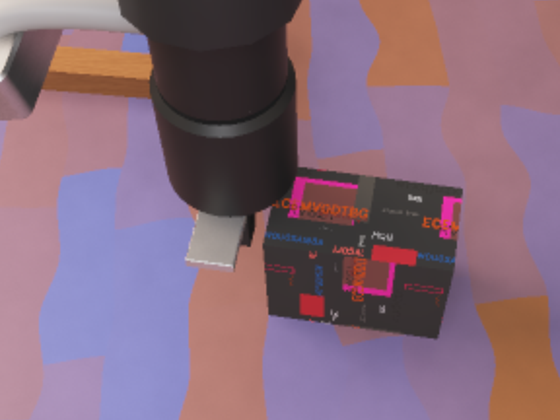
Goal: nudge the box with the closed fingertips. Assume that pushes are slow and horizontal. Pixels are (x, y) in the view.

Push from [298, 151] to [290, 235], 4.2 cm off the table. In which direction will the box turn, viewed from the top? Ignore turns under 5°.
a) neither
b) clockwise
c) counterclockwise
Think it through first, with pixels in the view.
In the view, it goes mostly down.
The center of mass is at [361, 254]. Projected to the push's height, it's at [362, 248].
The push's line passes left of the center of mass.
Pushing down, left of the center of mass, turns it counterclockwise.
Answer: c
